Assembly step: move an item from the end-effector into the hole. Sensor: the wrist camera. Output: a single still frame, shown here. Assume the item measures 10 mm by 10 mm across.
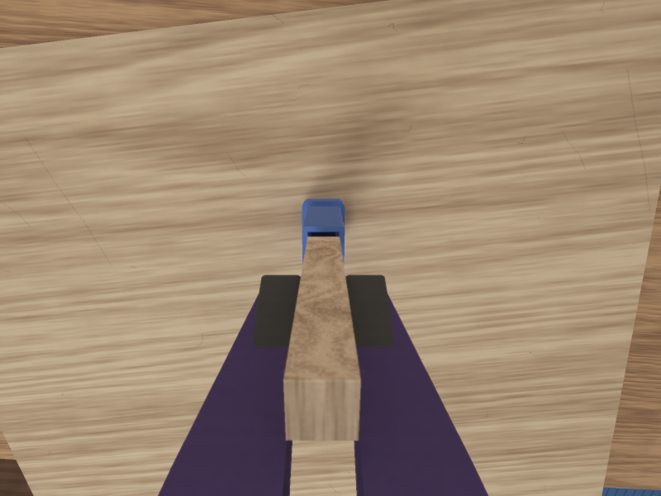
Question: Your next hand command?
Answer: It's lined up and straight, so slide it straight in.
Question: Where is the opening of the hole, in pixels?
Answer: (323, 247)
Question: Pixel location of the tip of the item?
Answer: (323, 251)
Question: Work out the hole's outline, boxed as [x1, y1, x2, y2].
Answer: [307, 232, 339, 261]
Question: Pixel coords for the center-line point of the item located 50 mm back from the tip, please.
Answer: (322, 341)
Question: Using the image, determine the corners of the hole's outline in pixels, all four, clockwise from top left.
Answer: (307, 232), (339, 232), (338, 261), (308, 261)
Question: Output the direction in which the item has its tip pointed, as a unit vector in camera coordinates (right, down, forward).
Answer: [0.00, -0.30, 0.95]
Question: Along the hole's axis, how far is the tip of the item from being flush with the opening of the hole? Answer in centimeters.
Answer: 0.5 cm
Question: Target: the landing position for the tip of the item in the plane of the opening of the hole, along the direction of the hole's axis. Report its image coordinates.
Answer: (323, 246)
